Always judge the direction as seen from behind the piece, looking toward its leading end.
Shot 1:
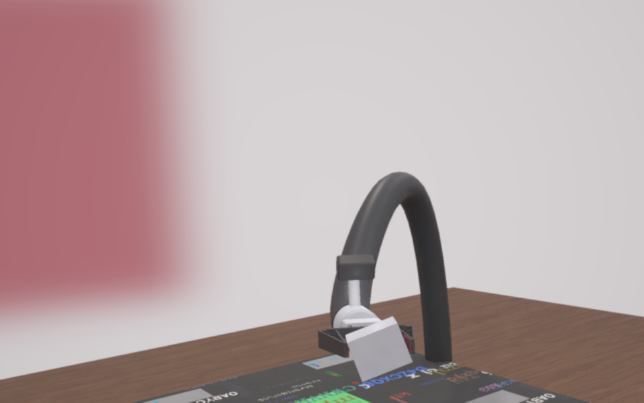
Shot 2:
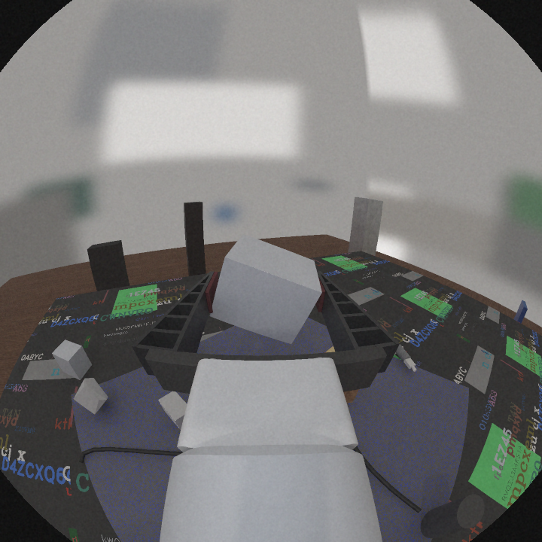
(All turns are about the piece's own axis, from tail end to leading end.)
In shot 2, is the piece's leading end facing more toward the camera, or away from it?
away

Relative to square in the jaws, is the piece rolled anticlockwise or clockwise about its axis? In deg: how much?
clockwise, 20°
